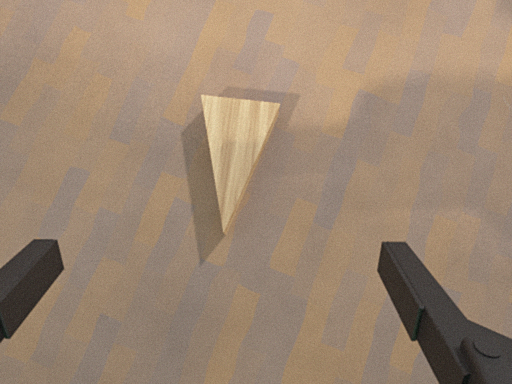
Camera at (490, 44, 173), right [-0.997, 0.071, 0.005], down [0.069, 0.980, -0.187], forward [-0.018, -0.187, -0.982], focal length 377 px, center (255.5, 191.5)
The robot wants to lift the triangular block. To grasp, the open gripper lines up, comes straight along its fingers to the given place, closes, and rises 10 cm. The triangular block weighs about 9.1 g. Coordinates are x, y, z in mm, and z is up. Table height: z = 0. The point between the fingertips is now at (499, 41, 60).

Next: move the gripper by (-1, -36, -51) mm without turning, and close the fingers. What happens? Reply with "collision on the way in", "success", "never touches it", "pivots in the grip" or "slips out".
success

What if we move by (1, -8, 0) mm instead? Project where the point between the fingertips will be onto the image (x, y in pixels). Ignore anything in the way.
(214, 229)

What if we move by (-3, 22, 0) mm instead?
(235, 332)

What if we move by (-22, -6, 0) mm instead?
(291, 228)

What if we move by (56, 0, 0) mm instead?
(29, 268)

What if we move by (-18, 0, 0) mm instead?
(281, 250)

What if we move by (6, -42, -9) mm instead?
(199, 133)

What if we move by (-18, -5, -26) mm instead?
(275, 238)
